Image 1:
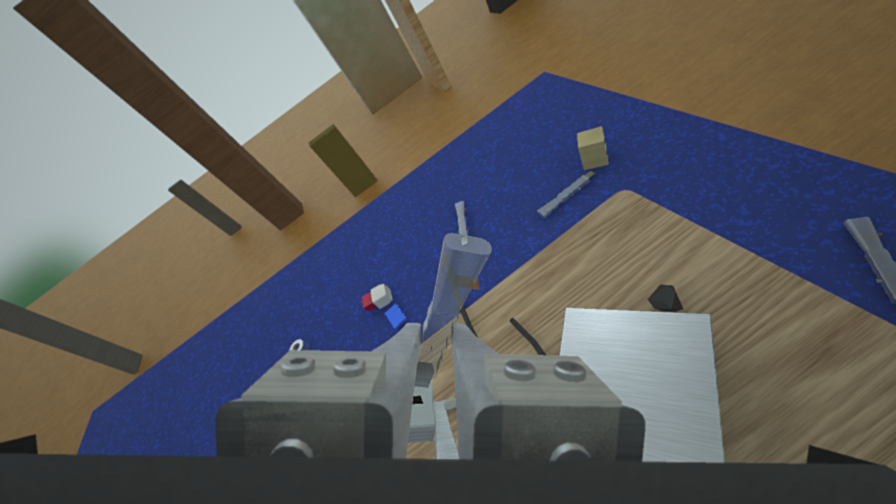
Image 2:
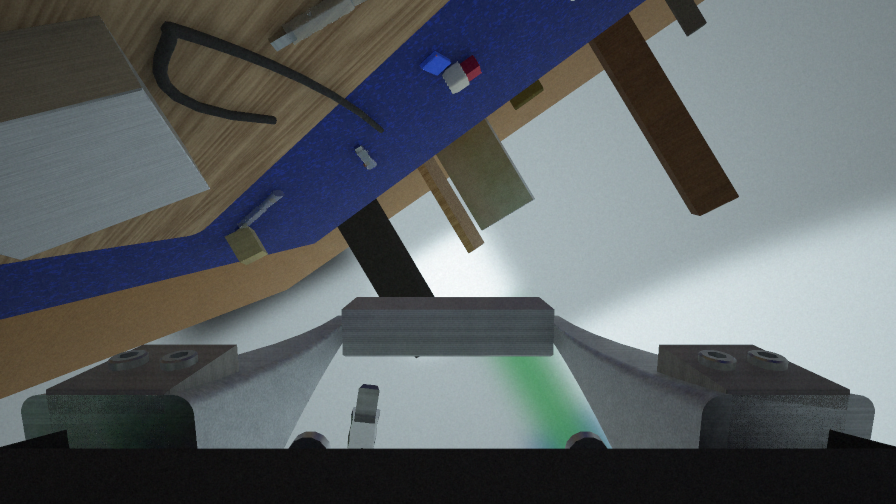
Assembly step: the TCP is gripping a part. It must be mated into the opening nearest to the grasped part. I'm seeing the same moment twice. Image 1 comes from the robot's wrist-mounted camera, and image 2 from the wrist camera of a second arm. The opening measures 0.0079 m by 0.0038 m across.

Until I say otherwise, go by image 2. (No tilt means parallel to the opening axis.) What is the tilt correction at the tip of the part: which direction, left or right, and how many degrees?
Left, 9°
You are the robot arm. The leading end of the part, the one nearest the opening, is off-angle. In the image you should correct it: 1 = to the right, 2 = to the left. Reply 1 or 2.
2
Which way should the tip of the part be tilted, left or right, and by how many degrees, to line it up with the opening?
Left, 9 degrees
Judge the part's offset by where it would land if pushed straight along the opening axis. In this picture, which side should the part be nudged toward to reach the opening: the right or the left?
It should be nudged toward the right.
